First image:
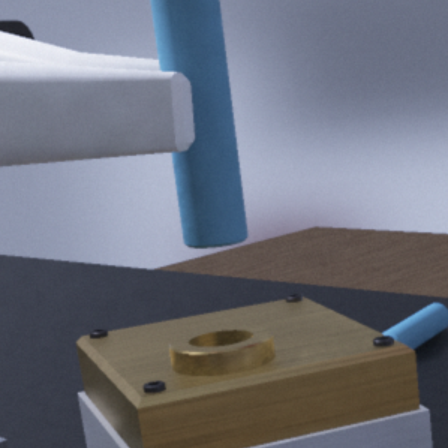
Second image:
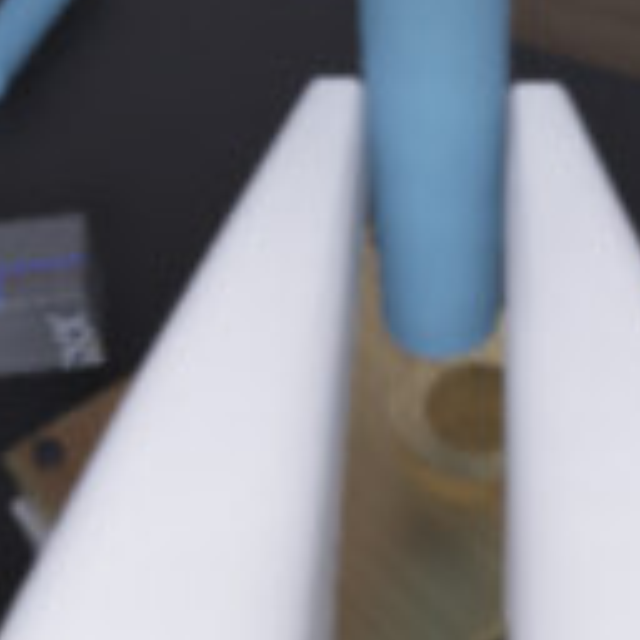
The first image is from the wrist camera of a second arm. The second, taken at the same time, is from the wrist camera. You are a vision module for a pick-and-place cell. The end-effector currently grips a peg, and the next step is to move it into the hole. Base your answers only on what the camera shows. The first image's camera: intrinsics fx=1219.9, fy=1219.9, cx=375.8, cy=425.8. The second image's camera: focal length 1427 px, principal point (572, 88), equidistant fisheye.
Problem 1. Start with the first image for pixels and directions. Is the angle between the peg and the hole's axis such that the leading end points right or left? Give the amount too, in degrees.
0.3 degrees left
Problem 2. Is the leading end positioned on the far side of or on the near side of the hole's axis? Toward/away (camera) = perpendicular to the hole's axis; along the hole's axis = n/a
far side
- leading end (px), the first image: (216, 243)
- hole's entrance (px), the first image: (220, 338)
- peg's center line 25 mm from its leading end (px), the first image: (202, 133)
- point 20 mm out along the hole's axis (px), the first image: (209, 253)
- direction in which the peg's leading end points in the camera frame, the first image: [0.09, 0.95, 0.30]
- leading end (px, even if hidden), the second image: (441, 314)
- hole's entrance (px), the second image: (479, 407)
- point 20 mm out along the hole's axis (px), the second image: (481, 319)
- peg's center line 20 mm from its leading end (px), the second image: (438, 208)
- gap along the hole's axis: 21.4 mm
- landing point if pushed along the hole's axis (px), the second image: (442, 409)
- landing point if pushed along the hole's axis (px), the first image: (228, 332)
